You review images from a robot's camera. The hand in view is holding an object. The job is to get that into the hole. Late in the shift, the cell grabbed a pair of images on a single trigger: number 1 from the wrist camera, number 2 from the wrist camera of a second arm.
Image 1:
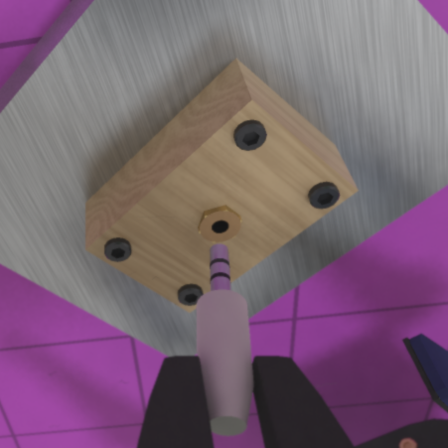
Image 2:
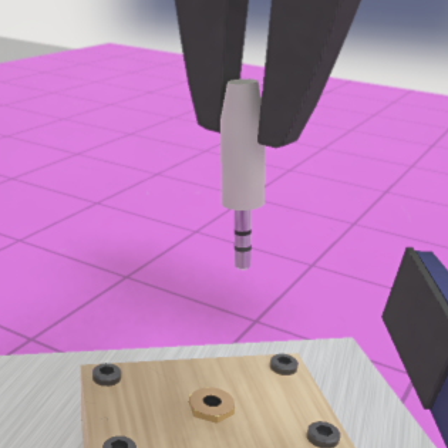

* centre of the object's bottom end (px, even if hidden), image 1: (218,248)
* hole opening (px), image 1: (220,226)
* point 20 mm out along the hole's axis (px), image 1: (235,289)
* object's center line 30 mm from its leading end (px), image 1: (225,385)
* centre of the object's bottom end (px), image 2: (242,267)
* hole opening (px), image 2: (212,401)
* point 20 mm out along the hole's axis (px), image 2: (221,319)
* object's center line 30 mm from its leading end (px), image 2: (242,120)
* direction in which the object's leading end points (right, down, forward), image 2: [0.07, 0.86, 0.50]
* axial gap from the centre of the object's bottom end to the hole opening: 23.8 mm
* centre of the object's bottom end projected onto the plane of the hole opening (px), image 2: (230,360)
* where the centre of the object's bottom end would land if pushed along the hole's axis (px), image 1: (201,173)

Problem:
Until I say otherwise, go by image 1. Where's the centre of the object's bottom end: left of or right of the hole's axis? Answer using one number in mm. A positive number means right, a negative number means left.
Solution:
-1.3

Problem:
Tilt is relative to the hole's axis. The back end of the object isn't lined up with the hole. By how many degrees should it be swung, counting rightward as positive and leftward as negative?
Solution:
+7°

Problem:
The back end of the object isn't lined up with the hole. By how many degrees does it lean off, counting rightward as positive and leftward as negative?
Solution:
-7°

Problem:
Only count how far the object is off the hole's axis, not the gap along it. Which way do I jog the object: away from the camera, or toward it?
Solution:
away

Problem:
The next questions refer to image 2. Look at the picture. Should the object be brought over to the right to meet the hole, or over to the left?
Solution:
left

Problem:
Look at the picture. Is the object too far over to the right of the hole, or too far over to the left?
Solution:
right

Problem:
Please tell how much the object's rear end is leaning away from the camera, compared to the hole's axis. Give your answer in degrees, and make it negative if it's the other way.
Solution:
1

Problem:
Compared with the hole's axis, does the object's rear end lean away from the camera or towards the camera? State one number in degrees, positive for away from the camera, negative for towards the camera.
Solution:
1
